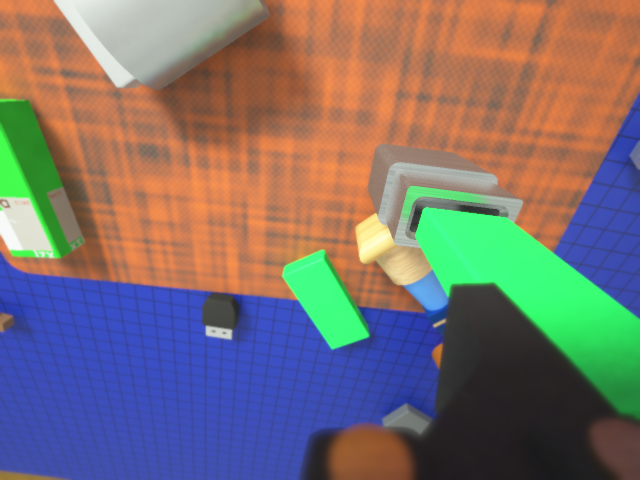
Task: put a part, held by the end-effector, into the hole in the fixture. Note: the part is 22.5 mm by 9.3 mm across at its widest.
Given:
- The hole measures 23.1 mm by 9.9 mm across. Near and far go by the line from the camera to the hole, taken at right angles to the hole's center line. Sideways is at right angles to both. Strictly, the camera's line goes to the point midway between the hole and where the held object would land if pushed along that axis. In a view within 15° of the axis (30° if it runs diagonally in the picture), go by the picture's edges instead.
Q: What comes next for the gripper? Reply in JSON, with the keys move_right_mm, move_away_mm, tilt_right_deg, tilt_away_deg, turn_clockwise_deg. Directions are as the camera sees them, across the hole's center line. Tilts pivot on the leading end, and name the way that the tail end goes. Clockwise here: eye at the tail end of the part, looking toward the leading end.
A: {"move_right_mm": 0.0, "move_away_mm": 0.1, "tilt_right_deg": 0, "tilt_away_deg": 0, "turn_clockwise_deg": 0}
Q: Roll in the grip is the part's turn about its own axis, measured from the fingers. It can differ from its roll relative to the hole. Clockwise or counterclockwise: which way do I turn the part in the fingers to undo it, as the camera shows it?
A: counterclockwise
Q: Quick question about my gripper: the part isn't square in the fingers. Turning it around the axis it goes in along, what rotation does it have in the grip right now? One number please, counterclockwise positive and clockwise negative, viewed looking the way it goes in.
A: -10°
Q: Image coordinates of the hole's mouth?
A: (455, 223)
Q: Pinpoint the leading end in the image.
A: (459, 227)
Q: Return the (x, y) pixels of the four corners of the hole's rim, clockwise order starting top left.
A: (419, 201), (504, 211), (490, 244), (409, 234)
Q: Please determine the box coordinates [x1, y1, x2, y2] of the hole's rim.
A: [409, 201, 504, 244]
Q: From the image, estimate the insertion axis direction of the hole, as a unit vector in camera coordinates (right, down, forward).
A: [0.03, -0.46, 0.89]
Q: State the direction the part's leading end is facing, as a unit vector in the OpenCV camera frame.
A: [0.03, -0.46, 0.89]
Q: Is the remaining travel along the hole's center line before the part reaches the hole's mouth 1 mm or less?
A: No
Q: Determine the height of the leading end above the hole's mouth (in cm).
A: 0.3
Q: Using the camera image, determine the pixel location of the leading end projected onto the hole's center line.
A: (459, 227)
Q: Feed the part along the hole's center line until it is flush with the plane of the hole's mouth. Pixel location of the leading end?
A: (455, 223)
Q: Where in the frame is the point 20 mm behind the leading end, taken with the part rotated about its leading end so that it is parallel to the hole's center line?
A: (496, 268)
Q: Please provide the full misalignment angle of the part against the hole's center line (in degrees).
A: 0
